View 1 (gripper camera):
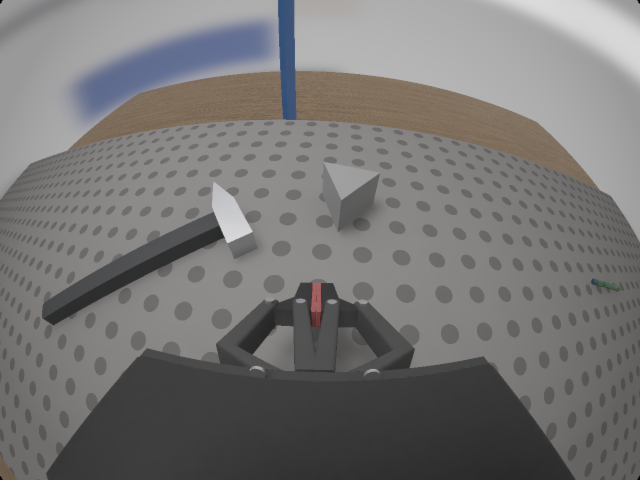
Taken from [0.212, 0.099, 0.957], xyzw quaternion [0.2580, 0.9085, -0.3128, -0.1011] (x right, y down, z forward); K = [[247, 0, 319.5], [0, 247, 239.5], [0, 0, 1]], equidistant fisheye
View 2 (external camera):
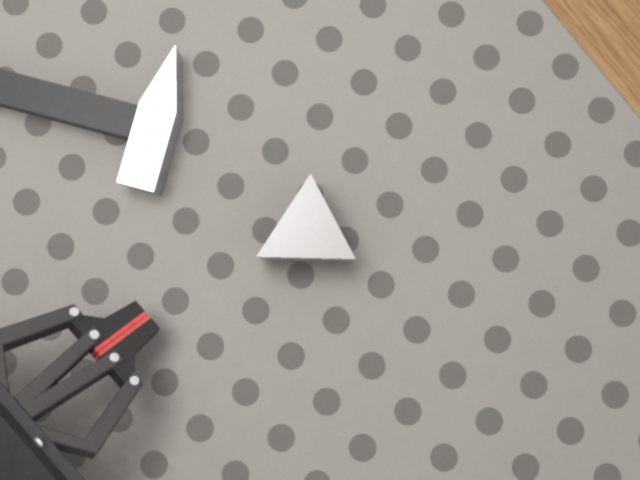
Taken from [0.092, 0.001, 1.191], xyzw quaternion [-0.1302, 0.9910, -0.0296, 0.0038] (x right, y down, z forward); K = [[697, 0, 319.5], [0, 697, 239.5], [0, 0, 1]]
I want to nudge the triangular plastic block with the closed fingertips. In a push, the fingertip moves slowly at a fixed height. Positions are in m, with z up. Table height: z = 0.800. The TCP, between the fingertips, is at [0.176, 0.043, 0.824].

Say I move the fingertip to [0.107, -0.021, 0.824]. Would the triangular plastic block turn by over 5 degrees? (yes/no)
no

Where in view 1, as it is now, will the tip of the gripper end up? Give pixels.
[346, 191]

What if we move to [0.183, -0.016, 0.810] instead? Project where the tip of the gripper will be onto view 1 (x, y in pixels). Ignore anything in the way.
[267, 242]

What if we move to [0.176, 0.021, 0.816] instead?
[299, 270]
